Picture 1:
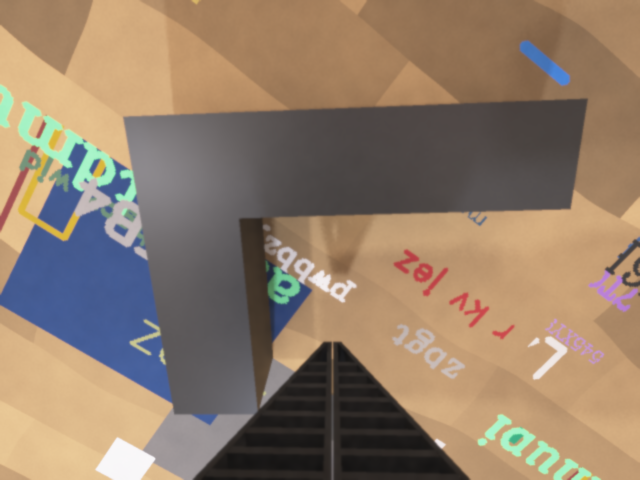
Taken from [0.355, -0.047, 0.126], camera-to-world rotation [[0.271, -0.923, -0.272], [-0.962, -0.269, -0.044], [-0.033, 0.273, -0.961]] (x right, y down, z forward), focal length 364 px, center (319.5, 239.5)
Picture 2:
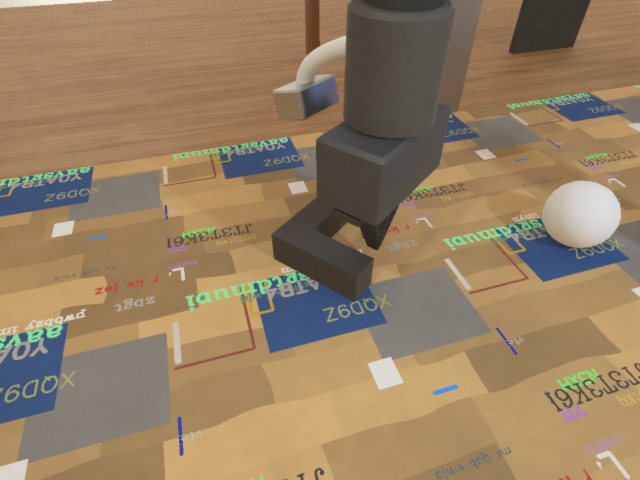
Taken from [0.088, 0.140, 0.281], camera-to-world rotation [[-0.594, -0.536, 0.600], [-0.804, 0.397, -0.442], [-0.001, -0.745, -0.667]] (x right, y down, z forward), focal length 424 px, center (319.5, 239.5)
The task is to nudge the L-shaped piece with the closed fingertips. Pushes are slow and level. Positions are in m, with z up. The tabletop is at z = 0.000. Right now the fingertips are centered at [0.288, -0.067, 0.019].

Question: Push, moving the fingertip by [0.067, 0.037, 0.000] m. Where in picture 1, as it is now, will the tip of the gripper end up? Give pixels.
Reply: [273, 124]

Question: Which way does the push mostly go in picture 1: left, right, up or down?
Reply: up

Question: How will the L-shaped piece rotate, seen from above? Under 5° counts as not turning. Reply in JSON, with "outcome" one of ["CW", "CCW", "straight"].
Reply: {"outcome": "straight"}
